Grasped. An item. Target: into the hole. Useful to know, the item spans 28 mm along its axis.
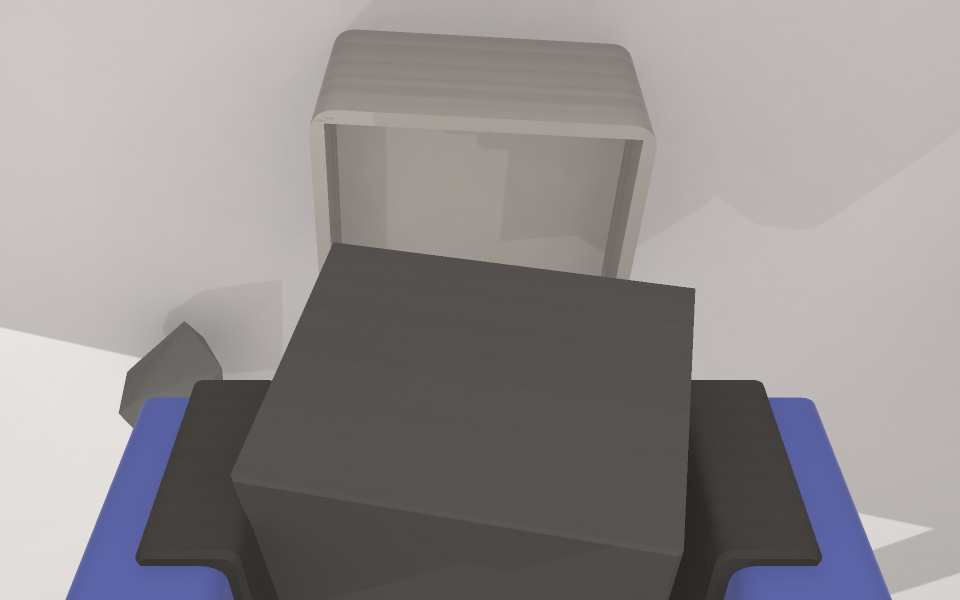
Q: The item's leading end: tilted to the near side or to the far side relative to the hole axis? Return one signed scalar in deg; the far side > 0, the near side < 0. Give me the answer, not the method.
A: -6.9
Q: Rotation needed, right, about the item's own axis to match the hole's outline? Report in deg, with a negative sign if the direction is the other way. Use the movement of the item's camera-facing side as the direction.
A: 3.4
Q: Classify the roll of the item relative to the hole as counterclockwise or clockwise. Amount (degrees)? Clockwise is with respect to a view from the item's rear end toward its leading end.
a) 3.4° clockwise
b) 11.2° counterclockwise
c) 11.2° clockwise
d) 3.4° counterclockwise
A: d
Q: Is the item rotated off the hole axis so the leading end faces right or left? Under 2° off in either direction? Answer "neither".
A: right
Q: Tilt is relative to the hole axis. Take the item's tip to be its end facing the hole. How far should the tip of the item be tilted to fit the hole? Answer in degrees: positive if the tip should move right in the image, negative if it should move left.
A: -11.1°
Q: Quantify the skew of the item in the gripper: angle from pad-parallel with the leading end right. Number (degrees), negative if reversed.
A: 11.0
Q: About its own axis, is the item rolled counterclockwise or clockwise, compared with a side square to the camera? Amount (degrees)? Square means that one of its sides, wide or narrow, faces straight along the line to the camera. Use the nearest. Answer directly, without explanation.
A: counterclockwise, 7.1°
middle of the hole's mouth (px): [475, 259]
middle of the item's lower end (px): [507, 376]
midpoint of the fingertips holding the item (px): [479, 454]
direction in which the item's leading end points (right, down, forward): [0.19, -0.72, 0.67]
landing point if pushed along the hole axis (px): [504, 269]
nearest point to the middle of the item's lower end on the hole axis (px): [475, 365]
